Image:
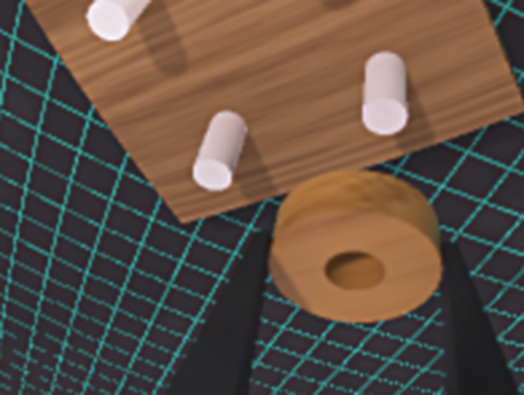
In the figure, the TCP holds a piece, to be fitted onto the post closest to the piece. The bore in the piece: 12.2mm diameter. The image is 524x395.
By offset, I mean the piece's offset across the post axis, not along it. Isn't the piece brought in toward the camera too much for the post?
No

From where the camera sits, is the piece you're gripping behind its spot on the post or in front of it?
Behind

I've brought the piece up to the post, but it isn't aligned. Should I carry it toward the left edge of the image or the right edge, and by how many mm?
The right edge, 5.3 mm
